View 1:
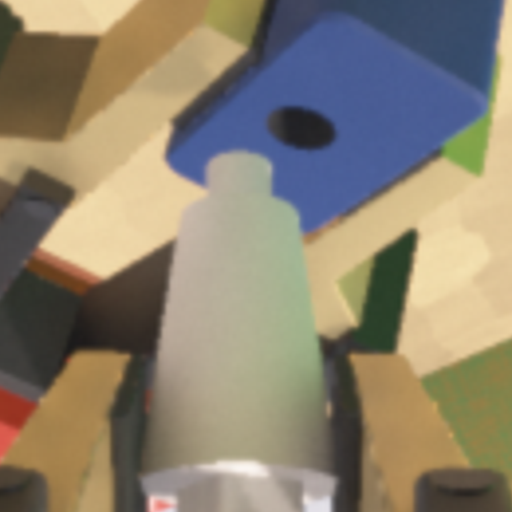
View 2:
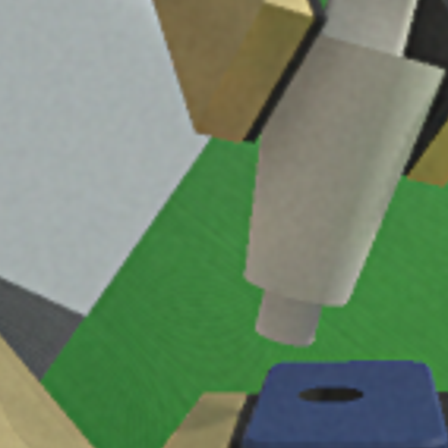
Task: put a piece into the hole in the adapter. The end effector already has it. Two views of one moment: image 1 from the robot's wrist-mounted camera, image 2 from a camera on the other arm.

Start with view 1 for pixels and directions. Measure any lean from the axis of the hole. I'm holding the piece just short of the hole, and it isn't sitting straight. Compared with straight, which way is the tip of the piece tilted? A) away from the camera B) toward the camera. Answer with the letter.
B
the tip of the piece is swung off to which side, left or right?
left
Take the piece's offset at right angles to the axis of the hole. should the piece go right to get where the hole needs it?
yes
